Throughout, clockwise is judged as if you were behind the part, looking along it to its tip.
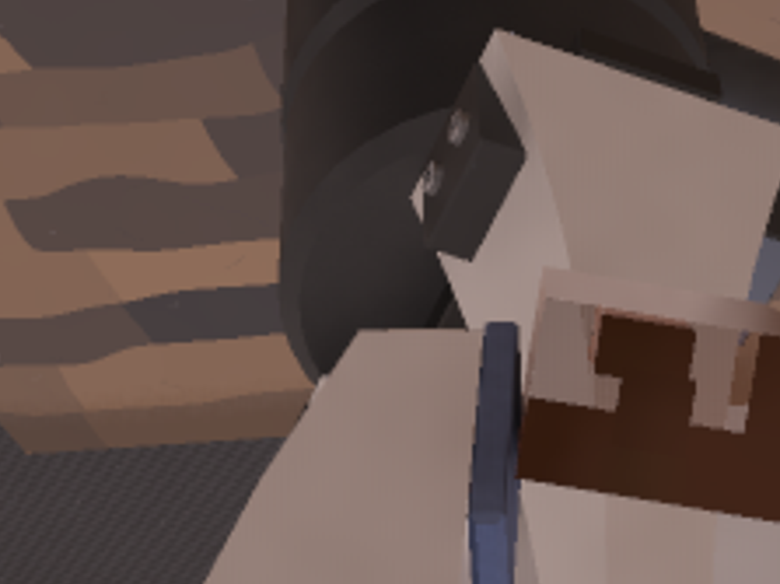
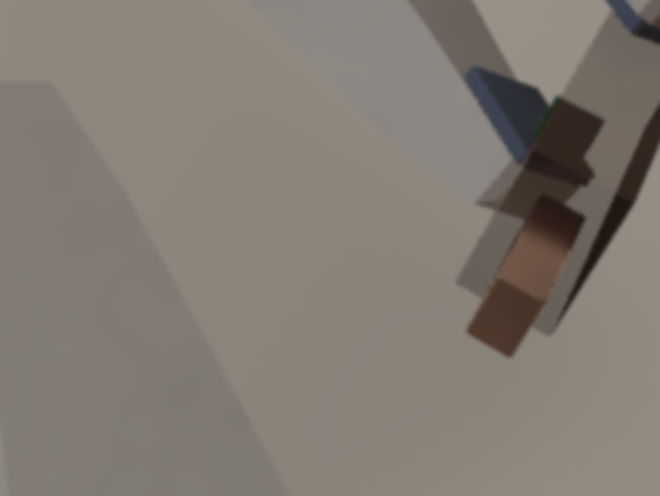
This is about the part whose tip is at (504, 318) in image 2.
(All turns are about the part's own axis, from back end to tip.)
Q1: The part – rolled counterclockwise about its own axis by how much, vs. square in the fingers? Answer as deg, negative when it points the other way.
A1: -9
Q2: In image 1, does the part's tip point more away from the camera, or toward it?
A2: Away
